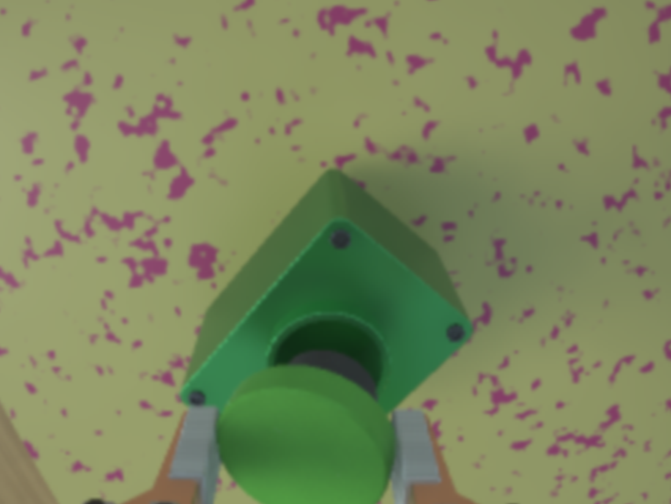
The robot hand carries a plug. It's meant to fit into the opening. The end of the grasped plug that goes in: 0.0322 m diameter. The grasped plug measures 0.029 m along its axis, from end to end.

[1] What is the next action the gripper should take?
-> Swing the plug's tail end 16° right and 5° toward the camera, pivoting on its leading end. Then slide it straight in.

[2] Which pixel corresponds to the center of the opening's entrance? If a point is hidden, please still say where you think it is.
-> (328, 369)

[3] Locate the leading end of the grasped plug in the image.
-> (329, 391)

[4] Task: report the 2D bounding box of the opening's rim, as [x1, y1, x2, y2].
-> [273, 320, 382, 413]

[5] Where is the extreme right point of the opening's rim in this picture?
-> (382, 366)

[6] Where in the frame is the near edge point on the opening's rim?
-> (326, 320)

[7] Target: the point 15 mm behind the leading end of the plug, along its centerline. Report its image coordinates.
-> (314, 425)

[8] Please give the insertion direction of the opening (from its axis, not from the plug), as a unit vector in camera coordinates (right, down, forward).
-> [0.01, -0.48, 0.88]

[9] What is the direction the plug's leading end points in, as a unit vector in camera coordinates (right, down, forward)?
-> [0.28, -0.54, 0.79]

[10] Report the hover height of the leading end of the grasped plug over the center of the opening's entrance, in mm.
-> 11.7

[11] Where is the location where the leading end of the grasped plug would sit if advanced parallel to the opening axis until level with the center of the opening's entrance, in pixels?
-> (328, 369)

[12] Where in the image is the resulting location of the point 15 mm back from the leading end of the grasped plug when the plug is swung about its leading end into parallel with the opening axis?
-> (330, 423)
